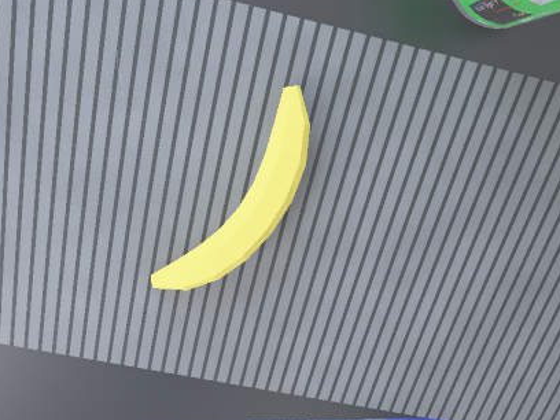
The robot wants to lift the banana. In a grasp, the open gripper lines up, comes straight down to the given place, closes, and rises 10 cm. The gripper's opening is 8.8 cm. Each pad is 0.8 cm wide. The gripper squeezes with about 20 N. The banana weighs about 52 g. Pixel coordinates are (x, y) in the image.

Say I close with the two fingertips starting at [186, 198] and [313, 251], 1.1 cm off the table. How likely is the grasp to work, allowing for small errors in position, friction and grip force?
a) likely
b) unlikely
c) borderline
c
